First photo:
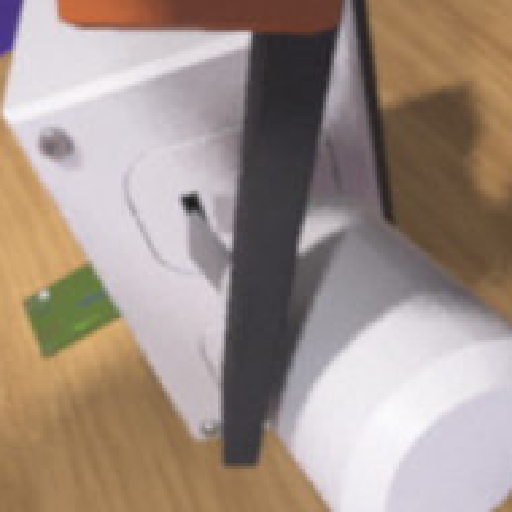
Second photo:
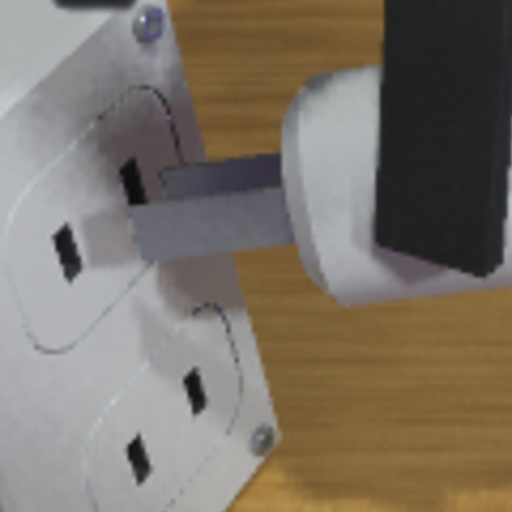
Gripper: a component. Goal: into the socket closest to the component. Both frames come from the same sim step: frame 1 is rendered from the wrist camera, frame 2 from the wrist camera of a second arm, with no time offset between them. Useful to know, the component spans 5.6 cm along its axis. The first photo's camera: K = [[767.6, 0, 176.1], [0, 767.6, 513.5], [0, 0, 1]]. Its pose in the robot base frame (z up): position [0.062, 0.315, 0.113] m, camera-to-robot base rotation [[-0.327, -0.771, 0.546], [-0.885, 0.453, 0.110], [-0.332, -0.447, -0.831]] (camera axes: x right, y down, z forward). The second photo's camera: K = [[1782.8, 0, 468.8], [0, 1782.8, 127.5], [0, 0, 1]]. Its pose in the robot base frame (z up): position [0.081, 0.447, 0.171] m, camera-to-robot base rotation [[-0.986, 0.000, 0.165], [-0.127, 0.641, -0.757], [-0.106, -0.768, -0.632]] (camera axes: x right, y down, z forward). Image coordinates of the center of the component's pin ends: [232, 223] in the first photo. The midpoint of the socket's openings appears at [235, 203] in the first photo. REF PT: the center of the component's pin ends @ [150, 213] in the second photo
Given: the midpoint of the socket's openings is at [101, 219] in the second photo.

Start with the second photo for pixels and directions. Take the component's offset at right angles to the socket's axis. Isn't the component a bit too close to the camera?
Yes

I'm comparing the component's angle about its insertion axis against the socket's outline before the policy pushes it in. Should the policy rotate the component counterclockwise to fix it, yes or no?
Yes.

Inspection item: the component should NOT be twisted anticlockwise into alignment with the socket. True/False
False

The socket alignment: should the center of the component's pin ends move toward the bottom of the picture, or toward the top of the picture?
down

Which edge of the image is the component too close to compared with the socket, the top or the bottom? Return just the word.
top

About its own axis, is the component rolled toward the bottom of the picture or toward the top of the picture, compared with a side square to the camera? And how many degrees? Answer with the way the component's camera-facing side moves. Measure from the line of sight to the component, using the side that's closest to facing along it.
19 degrees down

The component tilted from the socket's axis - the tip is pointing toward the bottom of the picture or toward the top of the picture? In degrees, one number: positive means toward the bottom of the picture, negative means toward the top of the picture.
24

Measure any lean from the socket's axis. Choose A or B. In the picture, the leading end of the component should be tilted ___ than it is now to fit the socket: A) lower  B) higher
B

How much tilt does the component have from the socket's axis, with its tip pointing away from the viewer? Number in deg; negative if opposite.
-12

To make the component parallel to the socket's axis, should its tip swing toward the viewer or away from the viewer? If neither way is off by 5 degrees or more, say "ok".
away
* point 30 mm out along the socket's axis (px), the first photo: [238, 357]
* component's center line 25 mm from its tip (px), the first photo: [314, 312]
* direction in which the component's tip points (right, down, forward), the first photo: [-0.36, -0.68, 0.64]
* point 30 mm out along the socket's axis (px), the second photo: [311, 288]
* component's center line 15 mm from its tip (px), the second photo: [274, 197]
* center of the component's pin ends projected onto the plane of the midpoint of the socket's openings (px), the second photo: [96, 196]
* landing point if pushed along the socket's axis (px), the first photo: [231, 185]
